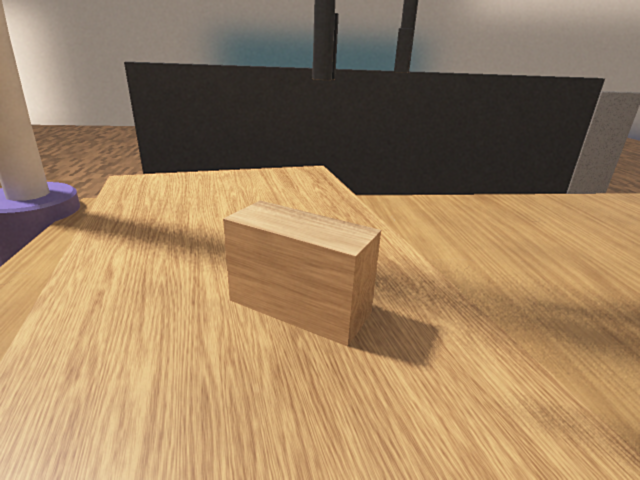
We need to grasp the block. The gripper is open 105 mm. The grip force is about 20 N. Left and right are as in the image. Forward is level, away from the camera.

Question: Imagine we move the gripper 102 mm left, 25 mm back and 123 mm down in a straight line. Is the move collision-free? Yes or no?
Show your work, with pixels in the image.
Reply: Path of the gripper's tip: (370, 75) to (202, 274)
Height above the table: 160 mm to 37 mm
After 125 mm, a finger hits the block at (287, 207).
Answer: No
